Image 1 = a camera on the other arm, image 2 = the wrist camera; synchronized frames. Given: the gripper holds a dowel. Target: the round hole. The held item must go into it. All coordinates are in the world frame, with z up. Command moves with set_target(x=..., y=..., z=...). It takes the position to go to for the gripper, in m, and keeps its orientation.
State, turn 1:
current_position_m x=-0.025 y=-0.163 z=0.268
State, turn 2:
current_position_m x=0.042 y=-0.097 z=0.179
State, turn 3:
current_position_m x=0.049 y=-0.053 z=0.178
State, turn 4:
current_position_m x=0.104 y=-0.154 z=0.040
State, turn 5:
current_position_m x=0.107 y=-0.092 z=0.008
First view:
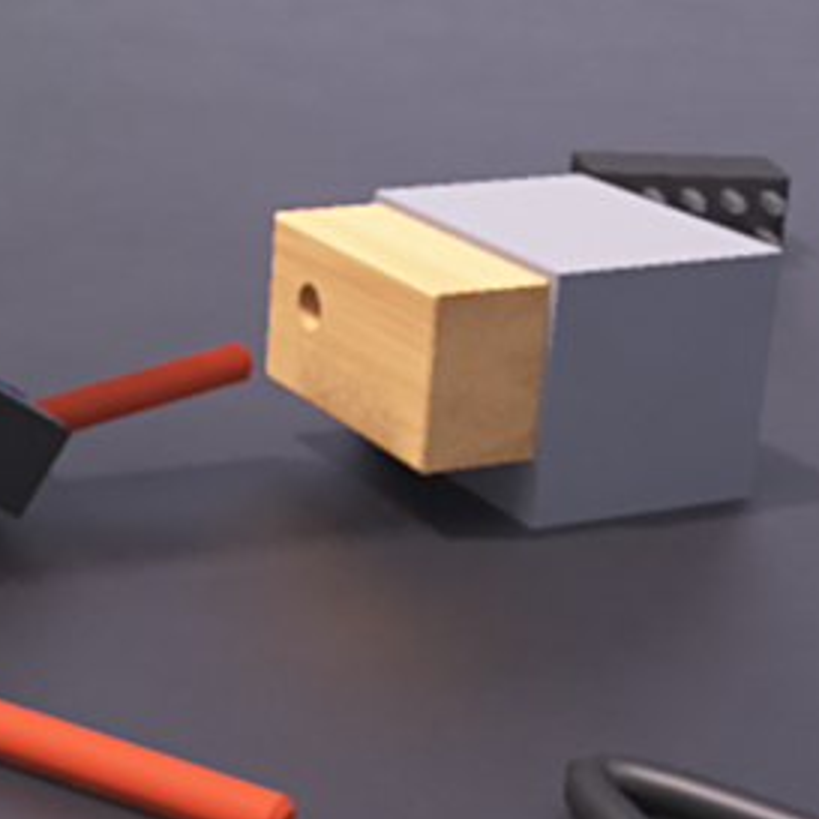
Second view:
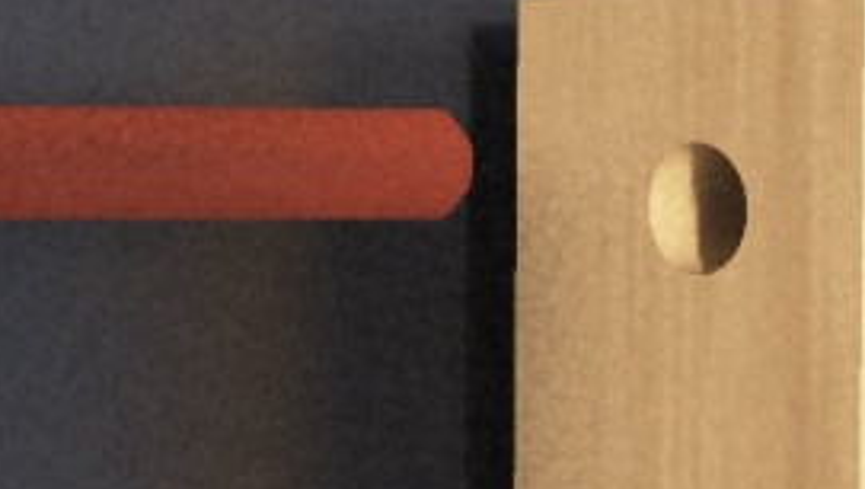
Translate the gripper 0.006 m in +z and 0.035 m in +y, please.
set_target(x=0.107, y=-0.057, z=0.014)
